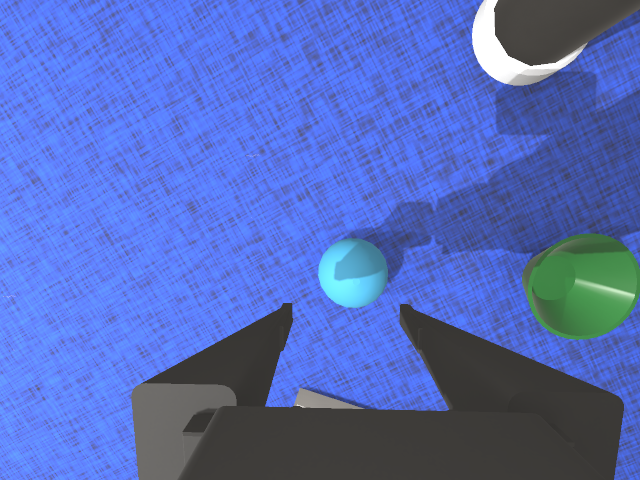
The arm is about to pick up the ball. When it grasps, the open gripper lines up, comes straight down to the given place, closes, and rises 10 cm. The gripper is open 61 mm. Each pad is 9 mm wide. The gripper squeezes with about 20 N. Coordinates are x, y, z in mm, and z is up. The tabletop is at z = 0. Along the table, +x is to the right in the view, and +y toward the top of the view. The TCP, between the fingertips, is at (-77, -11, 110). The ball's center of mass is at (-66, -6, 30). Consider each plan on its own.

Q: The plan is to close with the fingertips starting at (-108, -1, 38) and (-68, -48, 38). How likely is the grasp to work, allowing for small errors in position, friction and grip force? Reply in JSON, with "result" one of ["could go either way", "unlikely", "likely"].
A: {"result": "unlikely"}

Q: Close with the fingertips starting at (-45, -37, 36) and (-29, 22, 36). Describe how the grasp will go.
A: A finger catches its edge, and pushes it aside.
